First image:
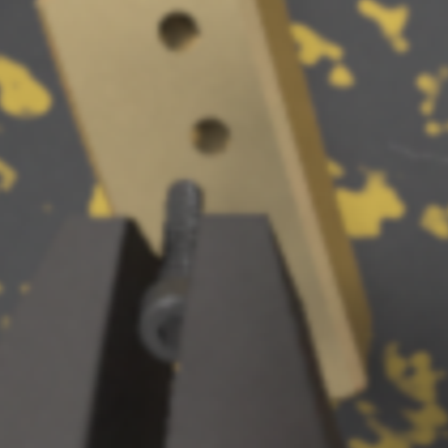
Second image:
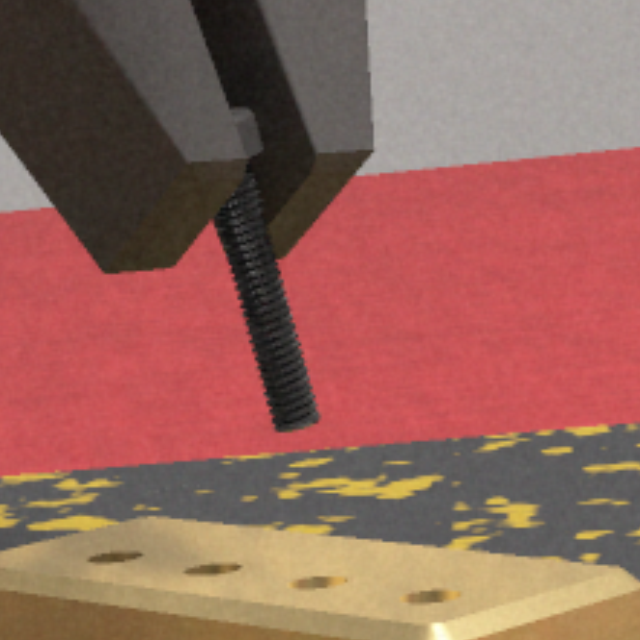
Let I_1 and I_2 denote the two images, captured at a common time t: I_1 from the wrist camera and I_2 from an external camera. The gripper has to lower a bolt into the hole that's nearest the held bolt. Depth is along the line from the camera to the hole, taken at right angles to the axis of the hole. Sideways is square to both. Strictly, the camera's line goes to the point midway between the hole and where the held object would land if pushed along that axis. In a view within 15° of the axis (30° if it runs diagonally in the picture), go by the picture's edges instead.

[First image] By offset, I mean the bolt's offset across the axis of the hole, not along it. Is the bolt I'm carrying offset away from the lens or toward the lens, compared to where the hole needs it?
It's offset away from the lens.
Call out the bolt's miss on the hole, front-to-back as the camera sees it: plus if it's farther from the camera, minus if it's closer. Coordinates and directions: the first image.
+1 mm
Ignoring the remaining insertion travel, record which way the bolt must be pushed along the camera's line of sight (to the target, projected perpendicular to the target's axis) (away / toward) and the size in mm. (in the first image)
Toward, 1 mm
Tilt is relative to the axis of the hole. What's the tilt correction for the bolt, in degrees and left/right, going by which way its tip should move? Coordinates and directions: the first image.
9° right
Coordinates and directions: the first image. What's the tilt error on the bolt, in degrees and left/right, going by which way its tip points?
9° left
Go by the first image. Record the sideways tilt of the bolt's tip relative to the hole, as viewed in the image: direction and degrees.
Left, 9°
